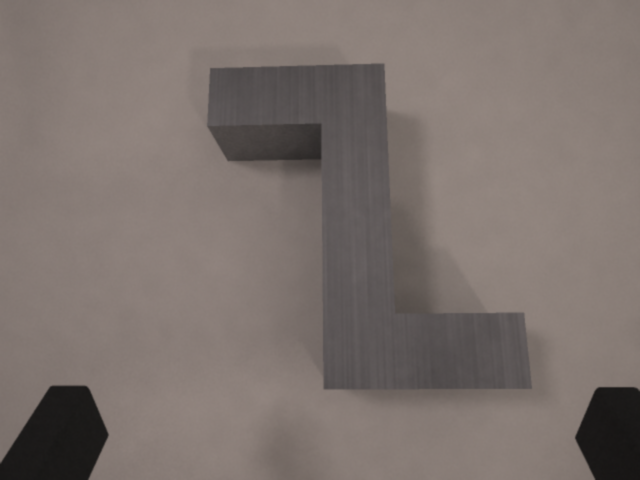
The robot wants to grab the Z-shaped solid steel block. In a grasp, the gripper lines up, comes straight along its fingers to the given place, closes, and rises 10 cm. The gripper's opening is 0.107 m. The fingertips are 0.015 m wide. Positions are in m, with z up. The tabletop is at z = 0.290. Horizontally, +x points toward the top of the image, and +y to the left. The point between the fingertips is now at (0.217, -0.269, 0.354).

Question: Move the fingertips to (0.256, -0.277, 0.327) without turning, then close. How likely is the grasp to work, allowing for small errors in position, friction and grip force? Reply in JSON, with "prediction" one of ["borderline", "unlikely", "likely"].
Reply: {"prediction": "borderline"}
